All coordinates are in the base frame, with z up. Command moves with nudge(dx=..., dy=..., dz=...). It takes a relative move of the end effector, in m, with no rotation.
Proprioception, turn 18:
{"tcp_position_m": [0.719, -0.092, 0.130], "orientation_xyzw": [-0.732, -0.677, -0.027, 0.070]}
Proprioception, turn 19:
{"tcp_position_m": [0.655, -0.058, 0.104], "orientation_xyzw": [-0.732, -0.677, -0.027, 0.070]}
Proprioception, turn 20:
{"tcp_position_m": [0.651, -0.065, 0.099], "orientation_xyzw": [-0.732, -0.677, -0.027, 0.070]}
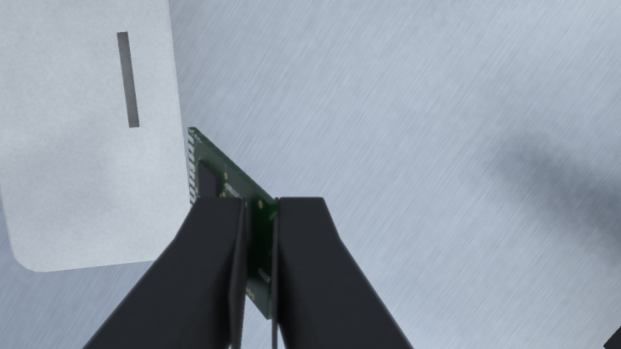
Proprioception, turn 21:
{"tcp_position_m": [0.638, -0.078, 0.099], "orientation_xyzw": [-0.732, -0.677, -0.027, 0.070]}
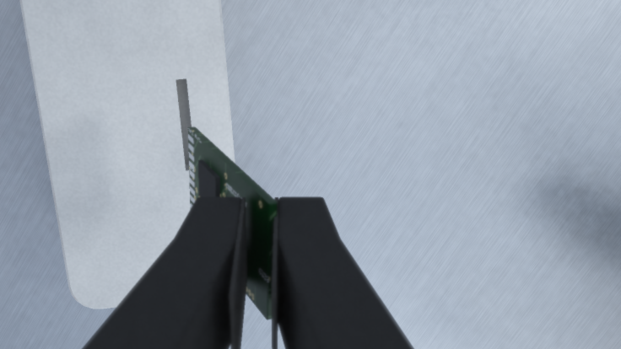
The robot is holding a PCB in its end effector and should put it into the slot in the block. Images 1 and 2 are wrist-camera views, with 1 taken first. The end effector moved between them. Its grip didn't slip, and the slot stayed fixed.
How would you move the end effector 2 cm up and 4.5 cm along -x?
nudge(dx=-0.045, dy=0.000, dz=0.020)
